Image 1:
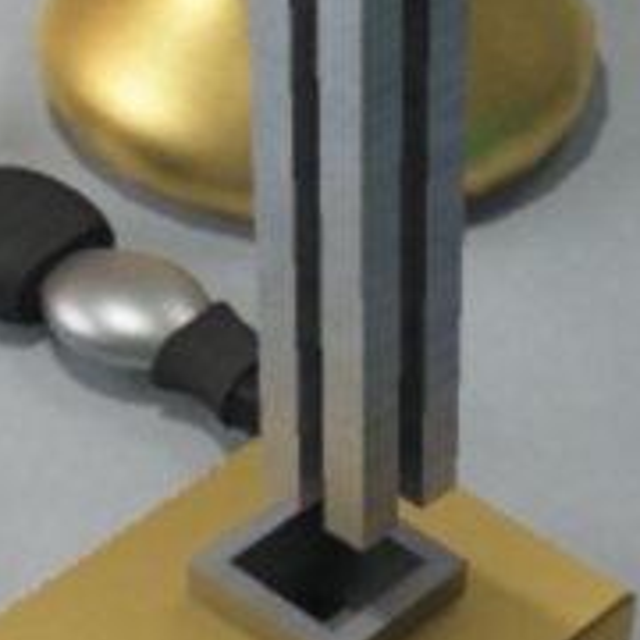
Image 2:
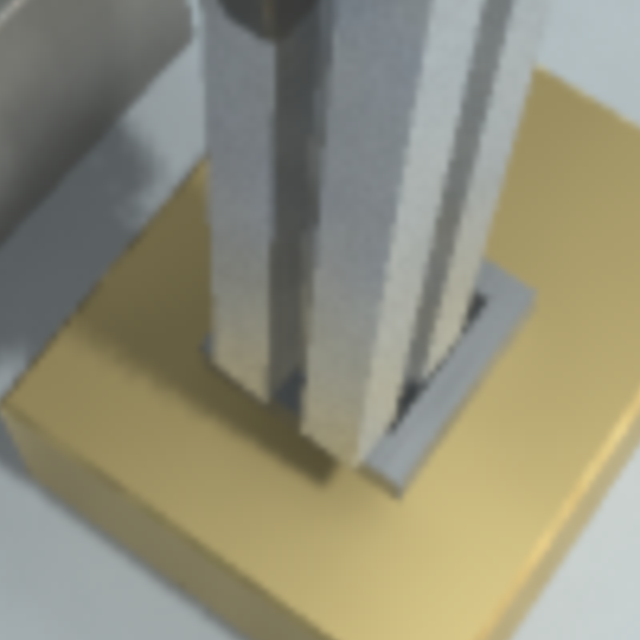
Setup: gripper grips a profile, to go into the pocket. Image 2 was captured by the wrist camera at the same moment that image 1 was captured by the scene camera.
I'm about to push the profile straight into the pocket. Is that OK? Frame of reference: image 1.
Not yet. Tilt the profile's rear end 3° right and 2° toward the camera, pivoting on its lower end. Roll it 2° counterclockwise, as seen from its rear end. Move the profile 4.0 mm left and 7.0 mm toward the camera. Then push it straight in.
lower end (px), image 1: [359, 488]
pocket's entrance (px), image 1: [327, 561]
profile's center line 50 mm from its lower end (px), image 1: [359, 205]
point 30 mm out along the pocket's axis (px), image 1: [336, 406]
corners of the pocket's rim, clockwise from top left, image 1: [226, 561], [322, 493], [428, 561], [332, 632]
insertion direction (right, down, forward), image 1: [0.02, 0.74, 0.68]
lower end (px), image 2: [338, 350]
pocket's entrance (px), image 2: [369, 318]
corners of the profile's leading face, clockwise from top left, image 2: [323, 236], [459, 337], [353, 471], [215, 364]
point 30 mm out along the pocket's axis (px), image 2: [367, 217]
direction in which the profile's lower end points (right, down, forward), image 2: [-0.06, 0.47, 0.88]
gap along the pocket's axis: 8.6 mm
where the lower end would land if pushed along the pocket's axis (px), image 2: [339, 376]
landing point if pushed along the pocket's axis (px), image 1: [356, 530]
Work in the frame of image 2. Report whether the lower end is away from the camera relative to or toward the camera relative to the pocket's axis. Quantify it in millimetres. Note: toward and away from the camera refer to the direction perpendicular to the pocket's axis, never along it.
toward, 7.1 mm
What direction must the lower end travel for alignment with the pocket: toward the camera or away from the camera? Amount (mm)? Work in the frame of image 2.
away, 7.1 mm
